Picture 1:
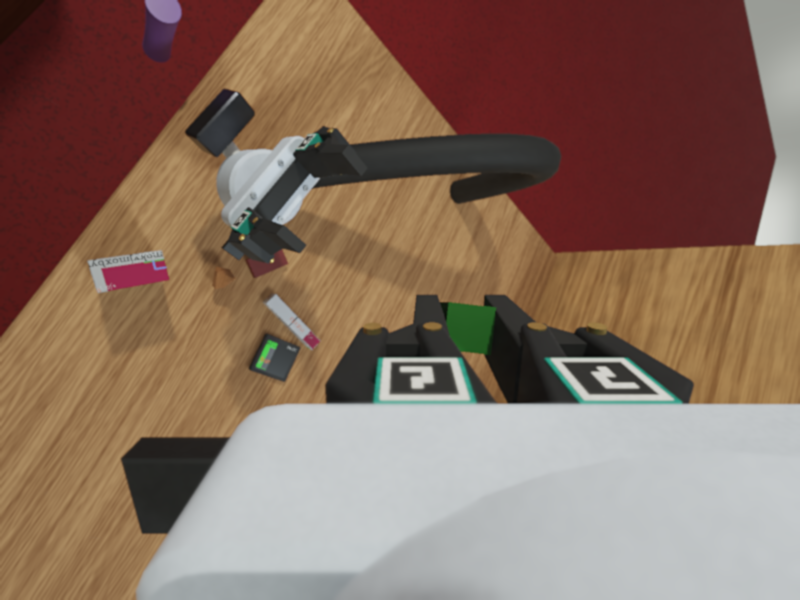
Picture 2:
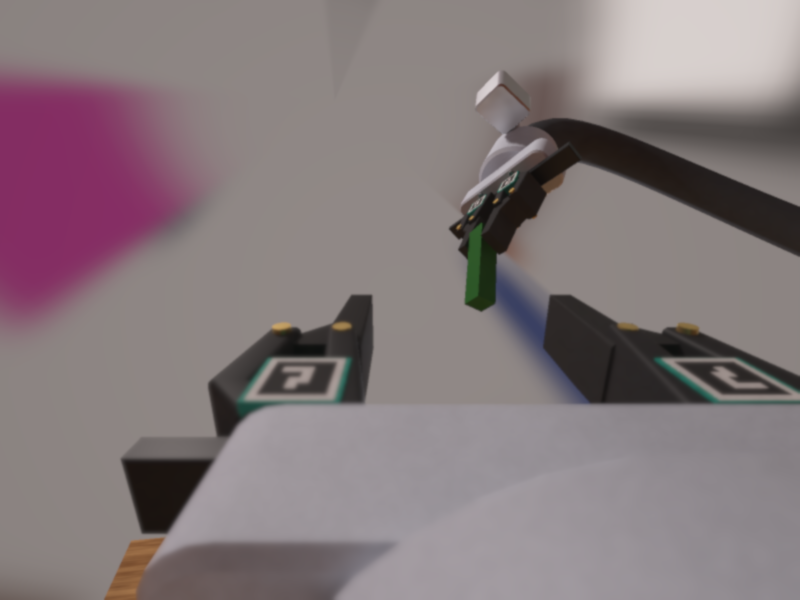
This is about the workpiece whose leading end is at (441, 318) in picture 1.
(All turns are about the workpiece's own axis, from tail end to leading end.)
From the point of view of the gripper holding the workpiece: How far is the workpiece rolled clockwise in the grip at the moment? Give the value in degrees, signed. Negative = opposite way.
7
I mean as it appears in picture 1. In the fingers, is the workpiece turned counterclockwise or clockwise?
Clockwise
